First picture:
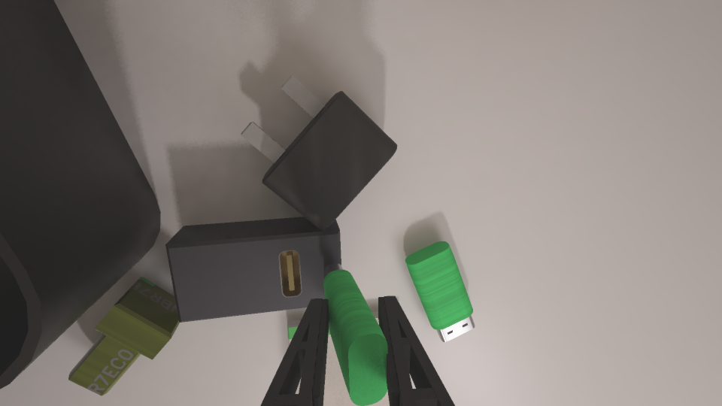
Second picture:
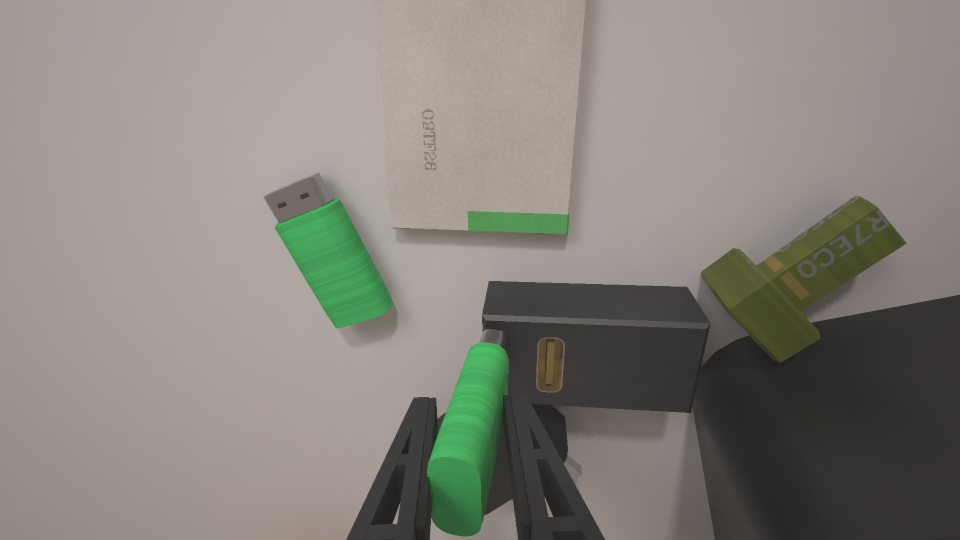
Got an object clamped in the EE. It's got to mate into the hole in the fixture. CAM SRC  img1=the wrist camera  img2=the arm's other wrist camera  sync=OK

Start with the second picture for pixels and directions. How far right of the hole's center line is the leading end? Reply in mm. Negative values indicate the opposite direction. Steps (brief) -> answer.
Leading end at (494, 356), hole at (550, 365)
Gap along the axis ≈ 3.8 mm
Pushed straight in, it lands at (495, 349)
Its miss has a component of 55.7 px left
Scale that way ≈ 3.46 px/mm
Offset = 55.7 / 3.46 = 16.1 mm
Final answer: -16.1
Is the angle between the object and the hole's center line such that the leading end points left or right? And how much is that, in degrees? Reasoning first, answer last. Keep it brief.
Leading end at (494, 356)
30 mm back along its center line: (472, 434)
If it were straight, that would be at (483, 435)
The difference has a component of 10.9 px left
At about 4.43 px/mm, that's 10.9 / 4.43 = 2.5 mm
Its tail end leans asin(2.5 / 30) = 5° that way, so its leading end points right
Final answer: Right, 5°
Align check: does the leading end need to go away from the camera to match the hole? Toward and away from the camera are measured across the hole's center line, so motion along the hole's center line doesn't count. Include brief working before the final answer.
The second picture: leading end at (494, 356), hole at (550, 365)
The first picture: leading end at (334, 285), hole at (290, 274)
Let g be the gap along the axis, d the offset away from the second picture's camera, and s the offset to the right in the second picture
s ≈ -16.1 mm
In the second picture it looks -2.8 mm out along the axis: 0.6 g + 0.8 d + 0.08 s = -2.8
In the first picture it looks 4.6 mm out along the axis: 0.43 g - 0.9 d + 0.08 s = 4.6
Solving: g = 3.8 mm, d = -4.7 mm
Final answer: Yes
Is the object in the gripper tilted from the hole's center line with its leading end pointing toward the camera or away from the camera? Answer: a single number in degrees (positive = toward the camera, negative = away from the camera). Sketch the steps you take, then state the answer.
If it were straight, the object would be seen about 36° from end-on
It's seen about 36° from end-on
Its tail end leans 36 - 36 = 0°
Final answer: 0
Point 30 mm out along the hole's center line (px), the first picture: (289, 317)
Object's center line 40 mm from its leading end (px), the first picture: (361, 353)
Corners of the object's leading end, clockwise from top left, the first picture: (324, 264), (341, 262), (343, 305), (326, 308)
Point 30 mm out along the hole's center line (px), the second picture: (553, 444)
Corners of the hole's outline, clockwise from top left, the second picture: (539, 338), (563, 339), (560, 391), (537, 390)
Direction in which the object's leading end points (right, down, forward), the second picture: [0.19, -0.42, 0.89]
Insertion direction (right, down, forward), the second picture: [0.11, -0.42, 0.90]
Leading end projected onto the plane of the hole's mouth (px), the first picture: (333, 281)
